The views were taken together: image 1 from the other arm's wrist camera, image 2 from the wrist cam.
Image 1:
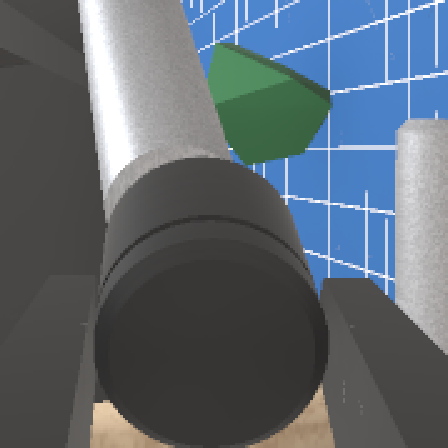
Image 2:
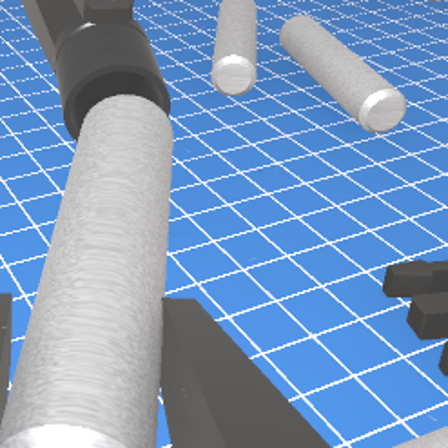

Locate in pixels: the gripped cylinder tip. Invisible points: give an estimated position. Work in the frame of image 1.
[176, 214]
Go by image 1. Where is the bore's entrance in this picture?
[201, 248]
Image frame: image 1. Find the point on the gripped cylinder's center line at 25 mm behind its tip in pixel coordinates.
[152, 110]
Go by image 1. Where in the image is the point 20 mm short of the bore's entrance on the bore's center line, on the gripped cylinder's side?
[194, 186]
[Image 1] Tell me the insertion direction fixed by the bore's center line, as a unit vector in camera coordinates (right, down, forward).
[-0.01, 0.25, -0.97]
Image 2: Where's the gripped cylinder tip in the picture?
[127, 131]
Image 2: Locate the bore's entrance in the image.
[117, 111]
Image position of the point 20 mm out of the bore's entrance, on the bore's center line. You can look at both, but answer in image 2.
[134, 174]
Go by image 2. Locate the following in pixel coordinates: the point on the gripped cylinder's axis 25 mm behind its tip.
[115, 205]
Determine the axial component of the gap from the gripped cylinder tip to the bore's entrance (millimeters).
10.5
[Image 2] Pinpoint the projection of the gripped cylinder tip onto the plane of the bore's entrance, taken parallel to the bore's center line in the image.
[119, 100]
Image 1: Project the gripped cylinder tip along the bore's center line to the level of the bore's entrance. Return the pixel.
[177, 249]
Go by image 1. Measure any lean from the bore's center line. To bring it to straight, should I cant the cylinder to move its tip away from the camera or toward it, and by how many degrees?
Tip toward the camera, 15°
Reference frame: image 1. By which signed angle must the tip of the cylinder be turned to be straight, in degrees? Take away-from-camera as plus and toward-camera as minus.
-15°
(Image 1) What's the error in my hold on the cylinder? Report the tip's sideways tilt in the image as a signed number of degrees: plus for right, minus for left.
5°
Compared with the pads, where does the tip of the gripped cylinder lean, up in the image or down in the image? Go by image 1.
down
